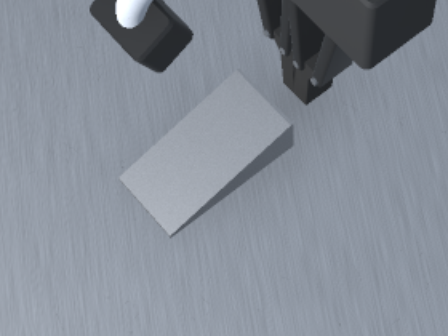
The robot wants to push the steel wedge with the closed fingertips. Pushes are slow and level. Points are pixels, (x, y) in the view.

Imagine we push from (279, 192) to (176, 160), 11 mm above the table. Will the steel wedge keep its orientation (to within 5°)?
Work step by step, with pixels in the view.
In the view, it goes mostly left.
The center of mass is at (222, 143).
The push's line passes below the center of mass.
Pushing left, below the center of mass, turns it clockwise.
Answer: No.
